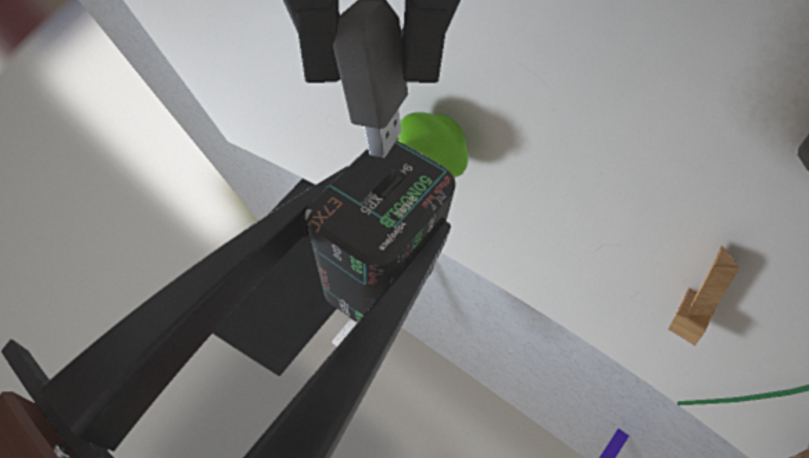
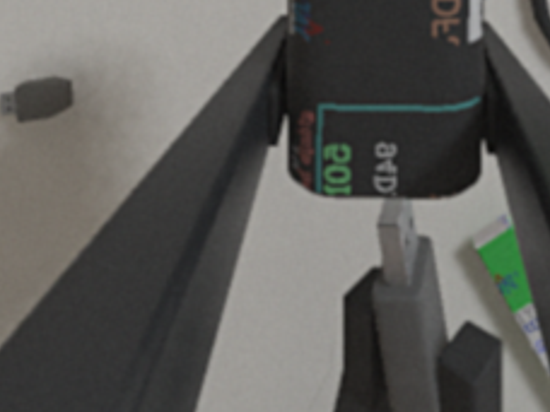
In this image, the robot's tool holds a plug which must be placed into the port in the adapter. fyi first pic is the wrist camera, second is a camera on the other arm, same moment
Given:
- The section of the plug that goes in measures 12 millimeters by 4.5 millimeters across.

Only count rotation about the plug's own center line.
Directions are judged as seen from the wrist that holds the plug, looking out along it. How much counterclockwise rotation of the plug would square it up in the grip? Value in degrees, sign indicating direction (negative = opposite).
24.9

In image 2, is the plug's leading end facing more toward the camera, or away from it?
Toward

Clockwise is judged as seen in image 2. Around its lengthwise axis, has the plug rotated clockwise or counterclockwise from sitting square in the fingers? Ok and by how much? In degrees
24.9 degrees counterclockwise

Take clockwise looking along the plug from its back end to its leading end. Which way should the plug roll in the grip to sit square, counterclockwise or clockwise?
Counterclockwise

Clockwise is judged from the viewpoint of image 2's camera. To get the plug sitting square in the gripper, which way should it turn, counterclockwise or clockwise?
Clockwise
